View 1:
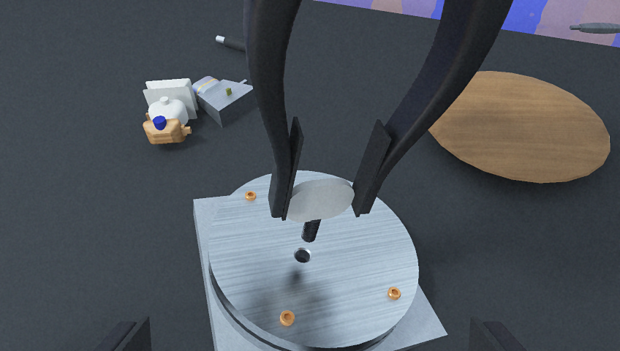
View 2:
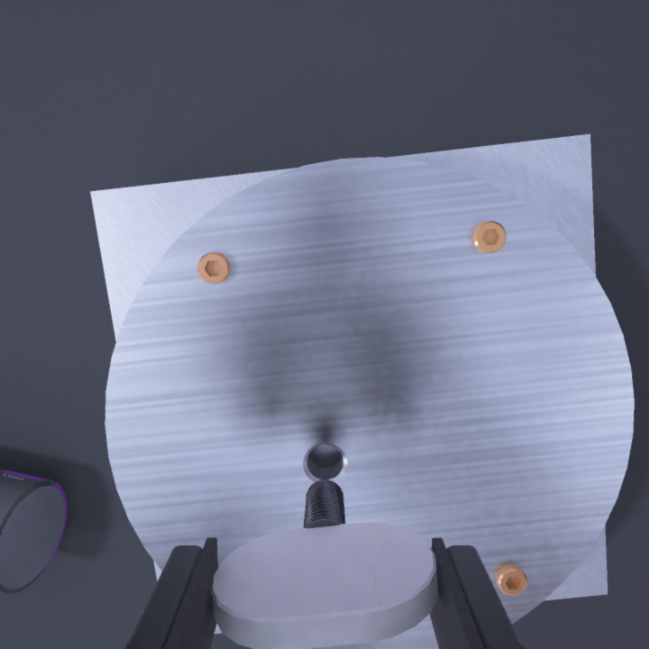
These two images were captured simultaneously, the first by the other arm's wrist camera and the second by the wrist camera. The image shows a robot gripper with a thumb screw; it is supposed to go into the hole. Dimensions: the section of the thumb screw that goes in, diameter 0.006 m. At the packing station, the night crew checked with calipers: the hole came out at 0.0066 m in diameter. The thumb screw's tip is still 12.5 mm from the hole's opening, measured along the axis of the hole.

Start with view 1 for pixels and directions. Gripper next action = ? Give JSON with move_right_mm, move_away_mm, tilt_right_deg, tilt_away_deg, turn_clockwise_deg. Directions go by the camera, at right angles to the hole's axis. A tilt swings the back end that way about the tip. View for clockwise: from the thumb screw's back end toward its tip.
{"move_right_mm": 0.0, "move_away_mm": 0.1, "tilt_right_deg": 0, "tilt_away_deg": 0, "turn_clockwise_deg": 0}
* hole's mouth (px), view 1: (302, 255)
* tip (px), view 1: (308, 237)
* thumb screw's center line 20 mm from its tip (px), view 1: (318, 203)
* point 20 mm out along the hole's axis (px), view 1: (311, 224)
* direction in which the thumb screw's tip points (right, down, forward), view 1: [-0.19, 0.72, 0.66]
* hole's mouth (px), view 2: (325, 463)
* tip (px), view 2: (324, 496)
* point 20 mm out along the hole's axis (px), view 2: (325, 519)
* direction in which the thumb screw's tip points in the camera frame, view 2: [0.00, -0.16, 0.99]
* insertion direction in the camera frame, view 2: [0.00, -0.16, 0.99]
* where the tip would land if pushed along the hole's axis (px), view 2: (324, 464)
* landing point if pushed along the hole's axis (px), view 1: (302, 255)
